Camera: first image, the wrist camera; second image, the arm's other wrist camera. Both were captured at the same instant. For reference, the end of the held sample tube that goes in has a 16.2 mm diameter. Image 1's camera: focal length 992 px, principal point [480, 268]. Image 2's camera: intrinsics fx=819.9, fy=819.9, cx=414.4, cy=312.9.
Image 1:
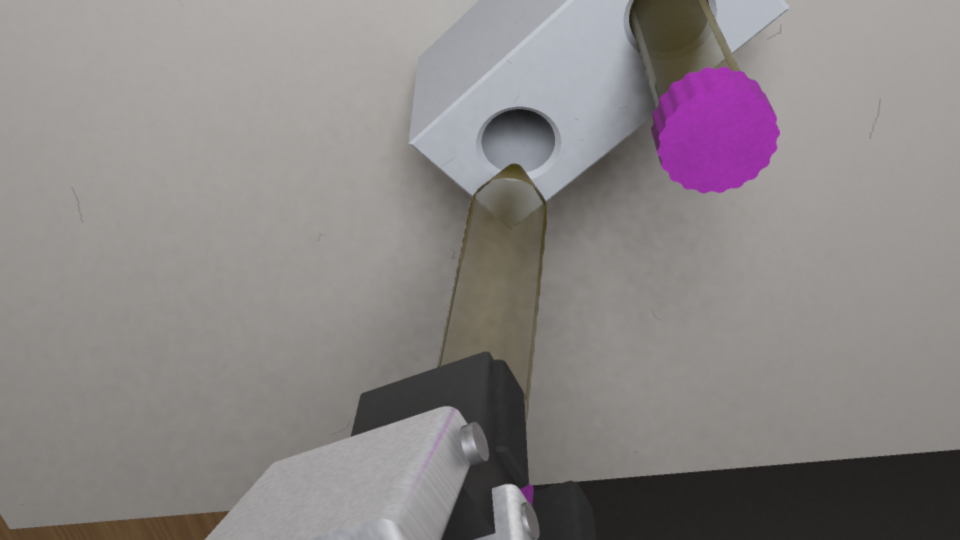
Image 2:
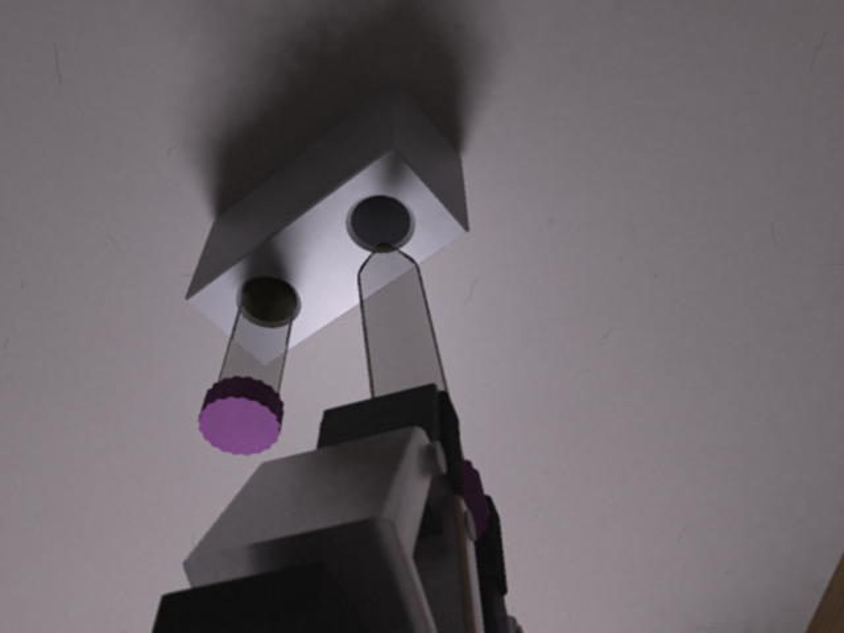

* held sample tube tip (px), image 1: [514, 171]
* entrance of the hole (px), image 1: [518, 144]
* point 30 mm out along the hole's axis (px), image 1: [523, 219]
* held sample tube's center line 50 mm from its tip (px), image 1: [491, 326]
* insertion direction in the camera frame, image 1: [0.00, -0.60, 0.80]
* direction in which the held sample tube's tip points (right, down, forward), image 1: [0.11, -0.63, 0.77]
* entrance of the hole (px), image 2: [380, 224]
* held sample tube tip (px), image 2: [383, 248]
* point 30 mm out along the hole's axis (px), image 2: [377, 286]
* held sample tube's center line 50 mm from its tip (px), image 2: [404, 365]
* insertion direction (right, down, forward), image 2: [0.00, -0.60, 0.80]
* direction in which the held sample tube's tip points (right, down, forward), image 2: [-0.12, -0.57, 0.81]
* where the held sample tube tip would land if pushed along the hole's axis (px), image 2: [385, 225]
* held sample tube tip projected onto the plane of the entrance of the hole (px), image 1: [513, 143]
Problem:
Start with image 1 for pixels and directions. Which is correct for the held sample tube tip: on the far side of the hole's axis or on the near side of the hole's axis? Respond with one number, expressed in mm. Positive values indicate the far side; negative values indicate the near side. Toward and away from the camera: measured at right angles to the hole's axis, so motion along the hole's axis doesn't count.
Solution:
-0.4
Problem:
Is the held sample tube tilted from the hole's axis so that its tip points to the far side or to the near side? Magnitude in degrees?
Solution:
near side, 2°
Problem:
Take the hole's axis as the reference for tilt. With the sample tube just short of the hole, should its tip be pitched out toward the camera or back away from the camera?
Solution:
Back away from the camera
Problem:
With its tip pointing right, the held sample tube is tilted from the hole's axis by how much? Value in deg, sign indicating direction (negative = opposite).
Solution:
+7
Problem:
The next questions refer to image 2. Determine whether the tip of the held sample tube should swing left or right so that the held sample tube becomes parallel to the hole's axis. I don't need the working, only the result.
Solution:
right
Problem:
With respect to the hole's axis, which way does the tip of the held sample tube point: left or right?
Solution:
left
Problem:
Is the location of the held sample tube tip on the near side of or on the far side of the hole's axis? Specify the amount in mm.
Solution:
far side, 0.4 mm
